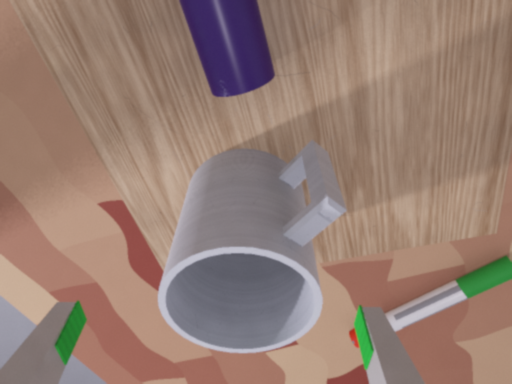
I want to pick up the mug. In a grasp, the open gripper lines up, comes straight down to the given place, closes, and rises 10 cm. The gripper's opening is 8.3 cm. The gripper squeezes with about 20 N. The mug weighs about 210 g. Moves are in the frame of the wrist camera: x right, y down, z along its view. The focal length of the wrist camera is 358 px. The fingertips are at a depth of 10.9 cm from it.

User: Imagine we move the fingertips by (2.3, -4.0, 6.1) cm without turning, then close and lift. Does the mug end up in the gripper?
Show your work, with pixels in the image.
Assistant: Open fingertips: (194, 182) and (369, 185)
Their height above the table: 5.5 cm
Way in: clear.
The fingers overlap it by 2.0 cm from their tips.
Width at the pads: 1.7 cm
Once gripped, the pads press on it head-on.
Weight: about 210 g
Center of mass: (250, 230), 5.6 cm horizontally from the middle of where it's gripped
The pads can hold that.
Answer: Yes.

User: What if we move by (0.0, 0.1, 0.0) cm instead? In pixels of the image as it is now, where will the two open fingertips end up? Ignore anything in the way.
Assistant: (83, 314) and (356, 319)

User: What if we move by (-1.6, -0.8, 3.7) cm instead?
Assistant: (86, 260) and (291, 263)

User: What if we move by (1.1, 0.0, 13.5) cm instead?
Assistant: (195, 244) and (317, 246)

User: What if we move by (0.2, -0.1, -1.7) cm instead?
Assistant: (61, 326) and (384, 331)

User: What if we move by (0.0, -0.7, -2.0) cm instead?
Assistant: (45, 307) and (378, 313)

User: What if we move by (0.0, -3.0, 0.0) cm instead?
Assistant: (83, 210) and (356, 215)
